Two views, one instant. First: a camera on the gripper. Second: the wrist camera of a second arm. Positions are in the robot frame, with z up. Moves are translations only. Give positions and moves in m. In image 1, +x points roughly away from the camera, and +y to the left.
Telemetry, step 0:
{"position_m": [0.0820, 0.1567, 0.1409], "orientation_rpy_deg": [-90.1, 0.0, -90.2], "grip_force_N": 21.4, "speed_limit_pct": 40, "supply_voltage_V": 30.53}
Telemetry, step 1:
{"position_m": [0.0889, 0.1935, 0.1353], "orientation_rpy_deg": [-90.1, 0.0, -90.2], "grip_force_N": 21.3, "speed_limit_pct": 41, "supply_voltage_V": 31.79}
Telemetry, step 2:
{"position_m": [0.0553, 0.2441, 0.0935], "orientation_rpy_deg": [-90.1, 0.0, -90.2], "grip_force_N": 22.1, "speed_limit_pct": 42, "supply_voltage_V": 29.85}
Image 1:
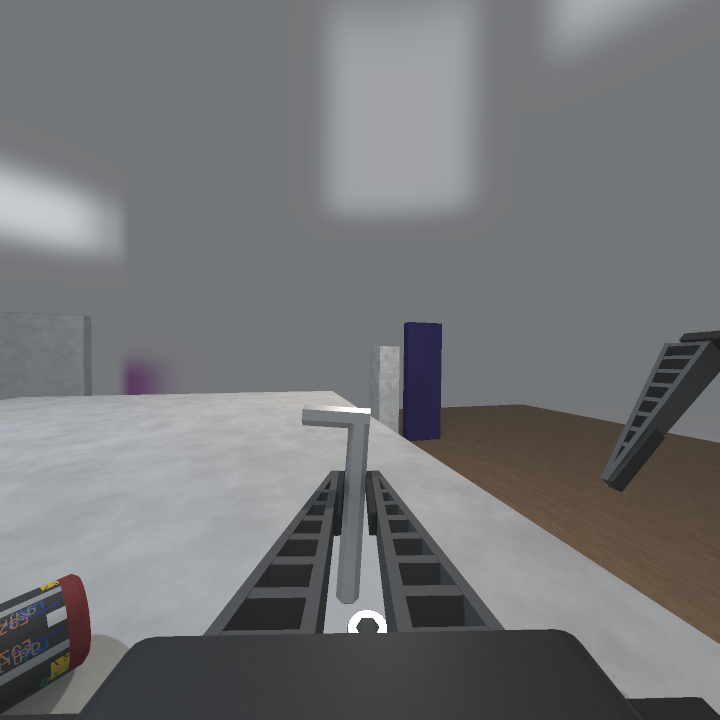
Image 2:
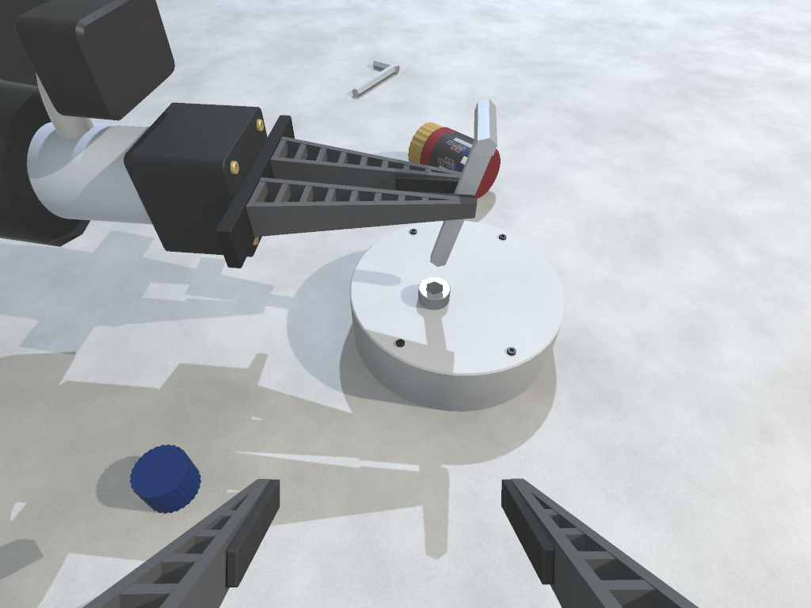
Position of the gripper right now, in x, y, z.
[0.0553, 0.2441, 0.0935]
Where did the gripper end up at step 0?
[0.0820, 0.1567, 0.1409]
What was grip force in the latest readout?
22.1 N
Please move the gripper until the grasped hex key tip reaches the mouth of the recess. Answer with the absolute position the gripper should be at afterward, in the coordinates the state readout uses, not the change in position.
[0.0546, 0.2360, 0.0824]
